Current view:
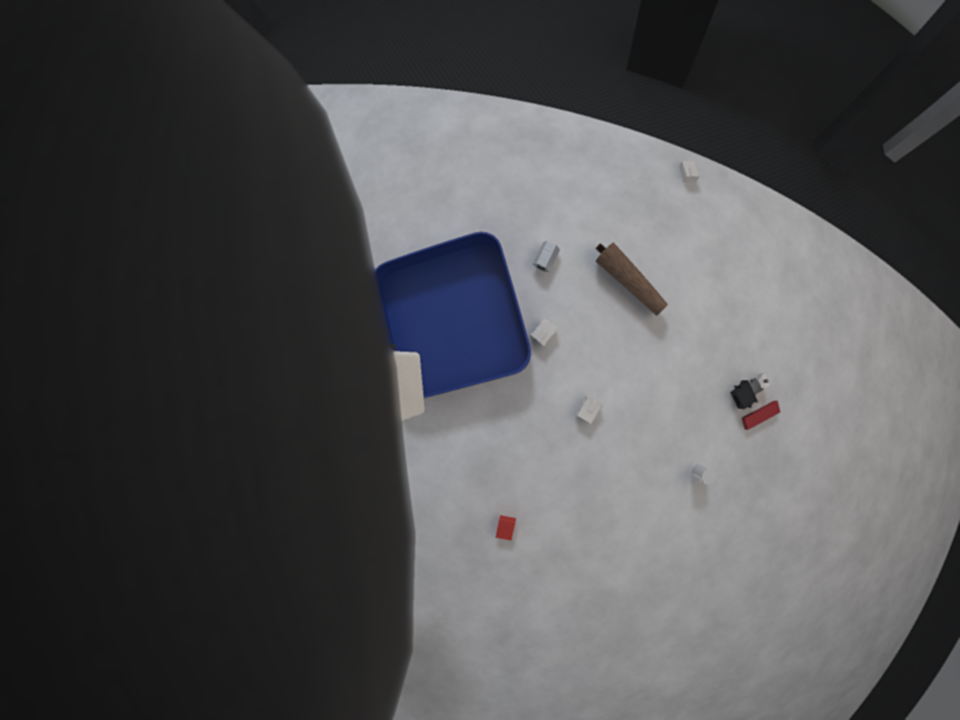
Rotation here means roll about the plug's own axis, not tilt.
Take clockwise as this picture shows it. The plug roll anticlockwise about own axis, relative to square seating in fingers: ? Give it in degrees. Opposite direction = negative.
+5

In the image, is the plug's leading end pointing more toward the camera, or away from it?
Away
